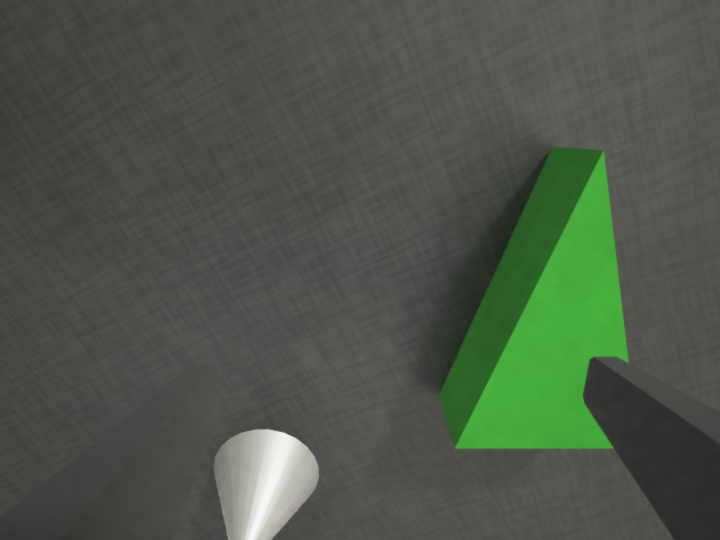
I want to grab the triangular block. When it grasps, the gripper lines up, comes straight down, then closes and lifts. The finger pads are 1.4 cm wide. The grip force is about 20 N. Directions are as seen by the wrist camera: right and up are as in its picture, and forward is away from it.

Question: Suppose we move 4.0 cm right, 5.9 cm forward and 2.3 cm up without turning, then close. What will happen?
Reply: It's held firmly, and lifts cleanly.
